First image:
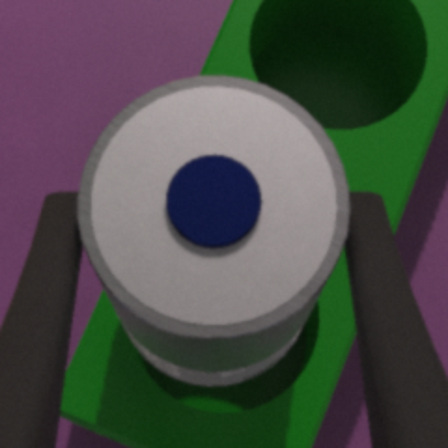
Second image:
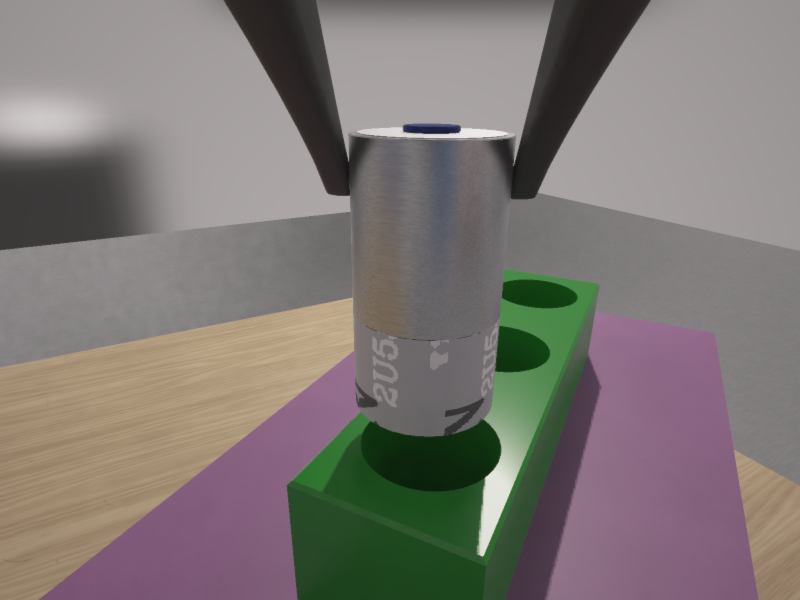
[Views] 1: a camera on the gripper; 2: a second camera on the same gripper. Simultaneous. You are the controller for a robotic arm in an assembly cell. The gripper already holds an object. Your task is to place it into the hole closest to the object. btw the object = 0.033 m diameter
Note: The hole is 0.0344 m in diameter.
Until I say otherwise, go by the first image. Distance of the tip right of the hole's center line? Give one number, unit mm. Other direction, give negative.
-2.1
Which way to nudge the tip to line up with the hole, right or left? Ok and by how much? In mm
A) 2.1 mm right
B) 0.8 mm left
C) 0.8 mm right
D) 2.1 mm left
A
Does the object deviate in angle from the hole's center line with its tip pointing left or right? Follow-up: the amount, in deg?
0°
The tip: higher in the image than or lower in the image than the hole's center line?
higher
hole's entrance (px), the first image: (224, 316)
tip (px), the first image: (213, 289)
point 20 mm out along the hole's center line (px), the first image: (225, 298)
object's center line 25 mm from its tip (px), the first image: (213, 261)
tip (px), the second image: (423, 395)
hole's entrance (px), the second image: (430, 441)
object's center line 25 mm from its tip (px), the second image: (426, 300)
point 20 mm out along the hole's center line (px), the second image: (433, 369)
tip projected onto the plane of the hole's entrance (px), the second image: (422, 433)
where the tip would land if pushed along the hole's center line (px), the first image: (213, 300)
